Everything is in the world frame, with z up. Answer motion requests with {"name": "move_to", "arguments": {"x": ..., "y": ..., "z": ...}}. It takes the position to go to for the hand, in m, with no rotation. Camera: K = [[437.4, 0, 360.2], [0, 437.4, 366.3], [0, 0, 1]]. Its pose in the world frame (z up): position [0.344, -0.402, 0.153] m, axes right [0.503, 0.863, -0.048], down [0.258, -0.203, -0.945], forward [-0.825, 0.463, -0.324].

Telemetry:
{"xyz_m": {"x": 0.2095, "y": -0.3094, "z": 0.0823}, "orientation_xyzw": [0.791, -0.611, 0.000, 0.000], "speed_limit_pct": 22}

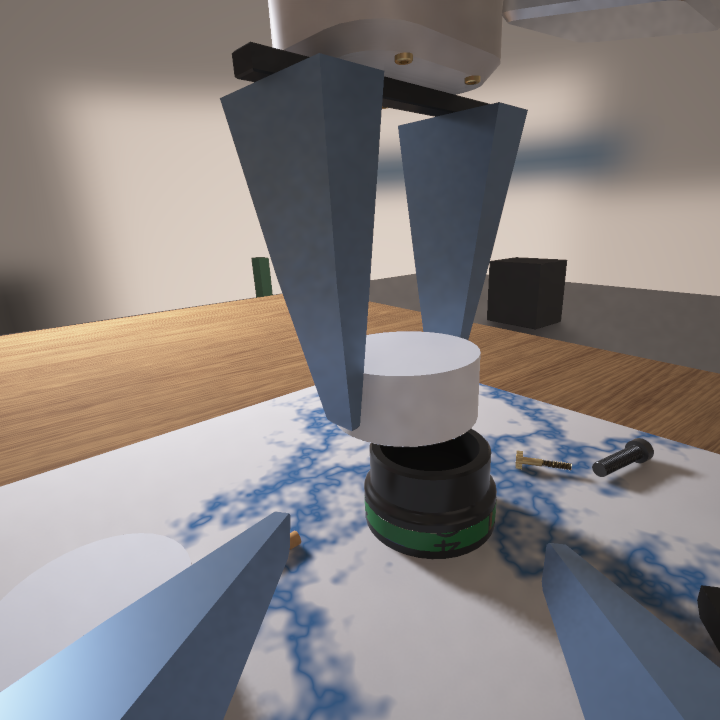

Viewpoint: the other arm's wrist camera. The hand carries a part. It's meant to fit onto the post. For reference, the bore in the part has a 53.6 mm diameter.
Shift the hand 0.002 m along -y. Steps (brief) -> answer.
Now at {"x": 0.2095, "y": -0.3094, "z": 0.0823}
Move by {"x": 0.0000, "y": -0.0020, "z": 0.0000}
x: 0.2095 + 0.0000 = 0.2095
y: -0.3094 - 0.0020 = -0.3114
z: 0.0823 + 0.0000 = 0.0823
Final answer: {"name": "move_to", "arguments": {"x": 0.2095, "y": -0.3114, "z": 0.0823}}

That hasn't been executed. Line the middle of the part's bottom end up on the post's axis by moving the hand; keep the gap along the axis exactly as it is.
{"name": "move_to", "arguments": {"x": 0.2066, "y": -0.2944, "z": 0.0823}}
